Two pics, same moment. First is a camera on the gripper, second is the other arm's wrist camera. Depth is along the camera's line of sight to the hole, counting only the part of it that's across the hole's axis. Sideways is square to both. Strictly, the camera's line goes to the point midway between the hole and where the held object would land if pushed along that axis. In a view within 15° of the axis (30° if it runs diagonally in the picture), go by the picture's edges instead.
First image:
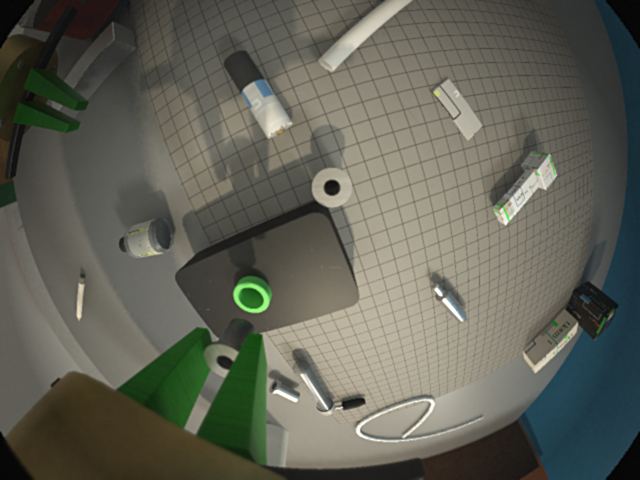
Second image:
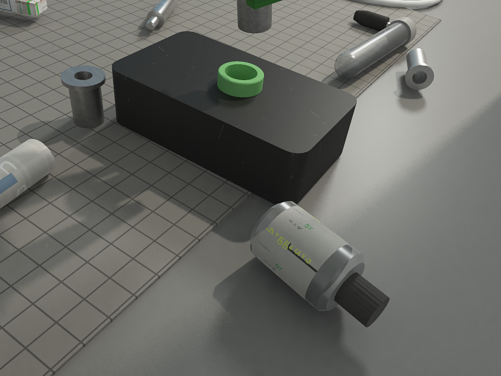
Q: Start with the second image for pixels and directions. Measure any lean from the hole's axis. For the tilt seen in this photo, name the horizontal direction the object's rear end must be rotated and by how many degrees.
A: Right, 7°

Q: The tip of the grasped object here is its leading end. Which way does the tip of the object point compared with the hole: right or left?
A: Right

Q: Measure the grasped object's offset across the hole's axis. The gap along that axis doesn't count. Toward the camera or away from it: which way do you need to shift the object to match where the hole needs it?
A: Toward

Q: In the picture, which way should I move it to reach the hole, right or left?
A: left

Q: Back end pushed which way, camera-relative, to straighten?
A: Away from the camera.

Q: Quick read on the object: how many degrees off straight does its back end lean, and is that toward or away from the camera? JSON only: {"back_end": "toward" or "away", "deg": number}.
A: {"back_end": "toward", "deg": 5}

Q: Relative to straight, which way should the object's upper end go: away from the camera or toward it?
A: Its upper end should go away from the camera.
